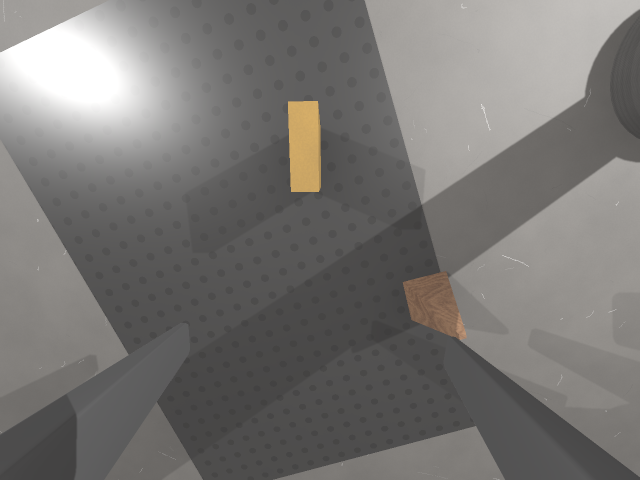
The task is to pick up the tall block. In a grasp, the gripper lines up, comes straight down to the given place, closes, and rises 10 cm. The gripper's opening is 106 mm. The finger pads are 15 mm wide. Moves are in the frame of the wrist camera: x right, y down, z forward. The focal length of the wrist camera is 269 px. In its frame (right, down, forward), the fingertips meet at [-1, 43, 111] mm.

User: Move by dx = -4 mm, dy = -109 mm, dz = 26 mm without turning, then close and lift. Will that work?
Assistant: Yes.

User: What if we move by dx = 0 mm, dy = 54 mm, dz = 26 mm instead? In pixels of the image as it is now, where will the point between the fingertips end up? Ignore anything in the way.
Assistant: [317, 429]

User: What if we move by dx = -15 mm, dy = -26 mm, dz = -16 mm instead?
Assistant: [273, 286]

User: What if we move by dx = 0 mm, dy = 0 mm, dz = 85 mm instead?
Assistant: [318, 298]

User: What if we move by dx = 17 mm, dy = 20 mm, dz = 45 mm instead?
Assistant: [347, 347]

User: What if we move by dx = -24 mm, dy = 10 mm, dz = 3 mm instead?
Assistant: [261, 364]

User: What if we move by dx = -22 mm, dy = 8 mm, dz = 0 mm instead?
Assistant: [263, 362]
